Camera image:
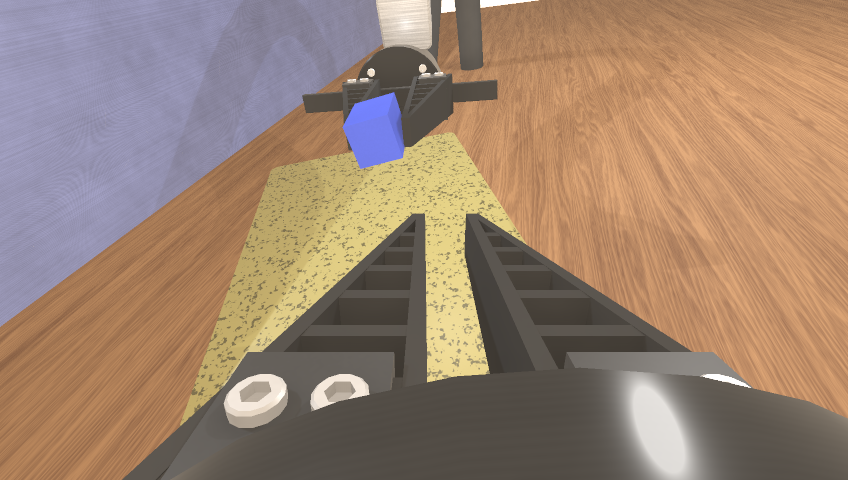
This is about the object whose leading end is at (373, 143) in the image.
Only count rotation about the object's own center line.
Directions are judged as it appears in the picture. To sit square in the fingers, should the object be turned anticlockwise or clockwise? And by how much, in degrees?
11.4° clockwise
